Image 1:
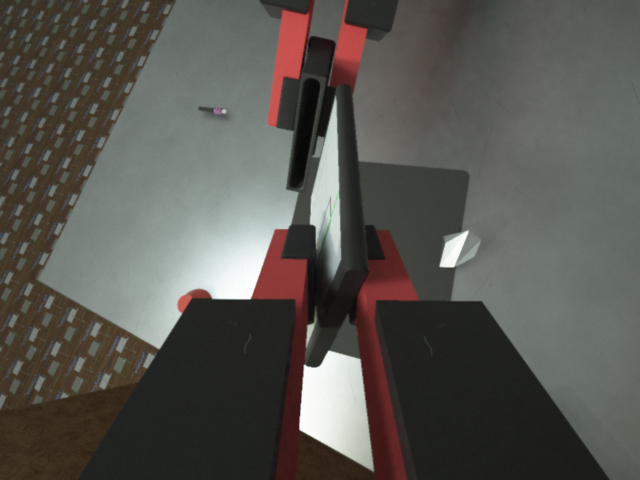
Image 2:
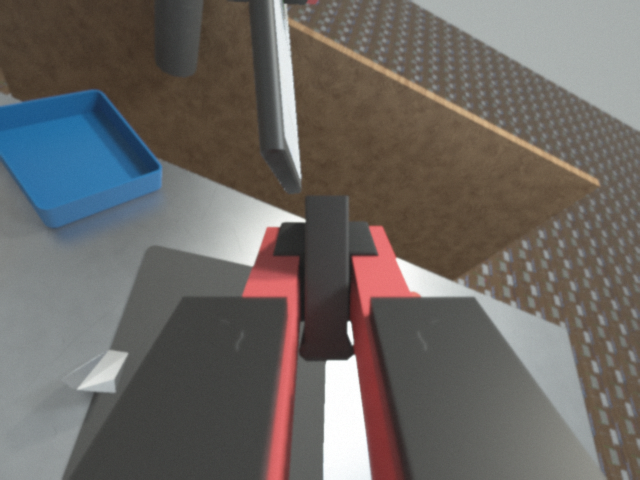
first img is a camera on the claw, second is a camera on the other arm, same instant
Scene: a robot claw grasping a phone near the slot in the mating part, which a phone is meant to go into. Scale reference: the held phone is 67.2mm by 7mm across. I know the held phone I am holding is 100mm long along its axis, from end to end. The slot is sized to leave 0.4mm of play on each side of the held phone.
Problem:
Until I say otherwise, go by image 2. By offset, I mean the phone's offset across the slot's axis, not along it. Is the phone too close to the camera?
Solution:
Yes.

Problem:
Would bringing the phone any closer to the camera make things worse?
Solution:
Yes

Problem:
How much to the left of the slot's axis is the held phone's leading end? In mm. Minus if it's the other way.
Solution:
14

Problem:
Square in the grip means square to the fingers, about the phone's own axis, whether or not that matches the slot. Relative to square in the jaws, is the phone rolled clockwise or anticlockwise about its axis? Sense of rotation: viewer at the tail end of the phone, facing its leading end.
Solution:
clockwise

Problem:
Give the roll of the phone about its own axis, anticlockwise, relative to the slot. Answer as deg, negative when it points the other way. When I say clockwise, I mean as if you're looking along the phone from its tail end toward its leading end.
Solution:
-1
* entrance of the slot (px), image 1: [303, 141]
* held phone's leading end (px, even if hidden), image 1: [329, 147]
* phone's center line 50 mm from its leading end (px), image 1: [329, 217]
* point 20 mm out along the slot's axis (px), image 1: [298, 163]
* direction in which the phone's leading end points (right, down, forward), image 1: [0.02, -0.75, 0.66]
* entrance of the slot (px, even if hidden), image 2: [324, 211]
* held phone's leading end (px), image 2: [286, 178]
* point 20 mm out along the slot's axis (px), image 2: [324, 158]
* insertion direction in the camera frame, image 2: [0.00, 1.00, -0.03]
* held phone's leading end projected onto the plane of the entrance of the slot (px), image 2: [286, 209]
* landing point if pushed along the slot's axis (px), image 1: [330, 135]

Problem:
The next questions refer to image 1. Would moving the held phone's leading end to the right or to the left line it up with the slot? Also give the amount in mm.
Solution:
left, 14 mm

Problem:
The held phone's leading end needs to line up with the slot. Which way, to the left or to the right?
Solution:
left

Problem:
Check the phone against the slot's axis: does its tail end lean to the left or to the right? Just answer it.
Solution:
right

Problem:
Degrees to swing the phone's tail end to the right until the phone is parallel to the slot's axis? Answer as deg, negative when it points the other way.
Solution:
-5
